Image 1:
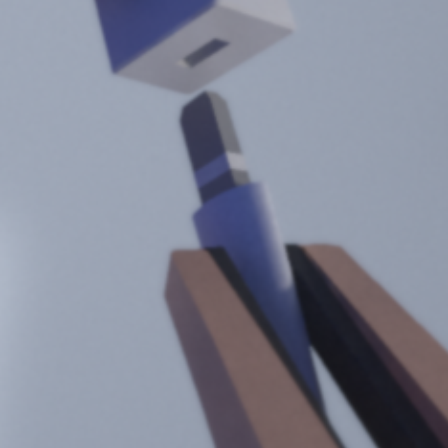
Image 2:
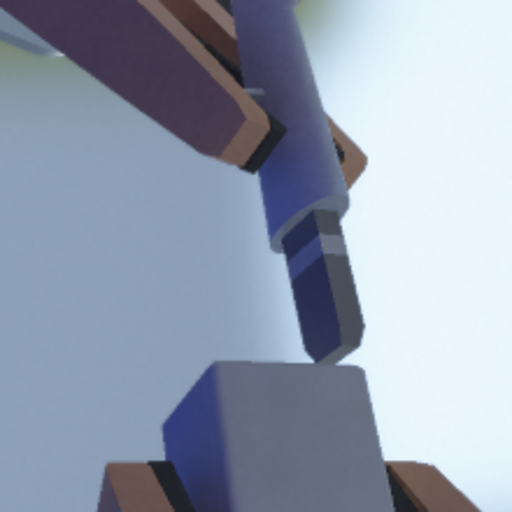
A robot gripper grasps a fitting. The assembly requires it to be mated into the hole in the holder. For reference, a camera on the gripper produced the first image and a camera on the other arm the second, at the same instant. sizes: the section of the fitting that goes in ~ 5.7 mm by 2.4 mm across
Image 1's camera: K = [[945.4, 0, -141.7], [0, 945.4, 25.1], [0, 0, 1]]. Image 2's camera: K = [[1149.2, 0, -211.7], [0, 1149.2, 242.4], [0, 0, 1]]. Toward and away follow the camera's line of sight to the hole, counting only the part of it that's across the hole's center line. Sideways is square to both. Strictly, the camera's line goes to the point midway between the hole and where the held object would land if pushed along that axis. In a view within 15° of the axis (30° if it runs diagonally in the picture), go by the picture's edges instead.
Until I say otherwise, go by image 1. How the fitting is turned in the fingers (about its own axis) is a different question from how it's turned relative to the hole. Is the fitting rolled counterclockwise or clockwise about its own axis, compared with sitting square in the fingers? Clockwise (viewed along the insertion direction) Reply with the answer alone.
clockwise

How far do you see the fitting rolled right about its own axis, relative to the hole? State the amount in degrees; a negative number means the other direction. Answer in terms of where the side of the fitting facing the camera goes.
-8

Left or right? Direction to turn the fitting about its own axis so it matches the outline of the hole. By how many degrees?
right, 8 degrees

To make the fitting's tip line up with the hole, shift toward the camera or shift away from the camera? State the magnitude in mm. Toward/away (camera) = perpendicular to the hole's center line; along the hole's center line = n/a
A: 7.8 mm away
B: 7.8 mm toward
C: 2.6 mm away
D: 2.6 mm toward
B

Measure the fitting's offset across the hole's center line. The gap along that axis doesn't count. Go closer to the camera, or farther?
Closer.

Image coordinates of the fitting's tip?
(199, 99)

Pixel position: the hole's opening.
(202, 53)

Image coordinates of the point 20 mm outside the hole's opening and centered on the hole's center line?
(255, 222)

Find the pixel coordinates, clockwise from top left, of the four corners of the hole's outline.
(174, 63), (214, 37), (231, 43), (190, 68)

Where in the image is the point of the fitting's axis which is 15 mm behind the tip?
(233, 218)

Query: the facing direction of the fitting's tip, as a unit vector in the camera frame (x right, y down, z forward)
[-0.05, -0.83, 0.56]

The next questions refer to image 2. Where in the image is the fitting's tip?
(337, 355)

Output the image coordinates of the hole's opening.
(255, 396)

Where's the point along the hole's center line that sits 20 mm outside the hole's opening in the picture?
(225, 206)

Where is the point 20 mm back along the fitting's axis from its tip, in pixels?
(294, 161)

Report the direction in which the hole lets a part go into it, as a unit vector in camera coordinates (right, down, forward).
[-0.04, 0.88, -0.48]

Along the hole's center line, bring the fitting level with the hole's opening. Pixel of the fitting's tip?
(341, 373)

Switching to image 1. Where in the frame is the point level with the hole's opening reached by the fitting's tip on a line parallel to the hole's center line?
(195, 87)

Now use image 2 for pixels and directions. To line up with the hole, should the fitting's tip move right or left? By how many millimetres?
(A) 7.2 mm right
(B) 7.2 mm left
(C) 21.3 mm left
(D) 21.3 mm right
B

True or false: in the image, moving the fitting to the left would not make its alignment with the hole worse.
True
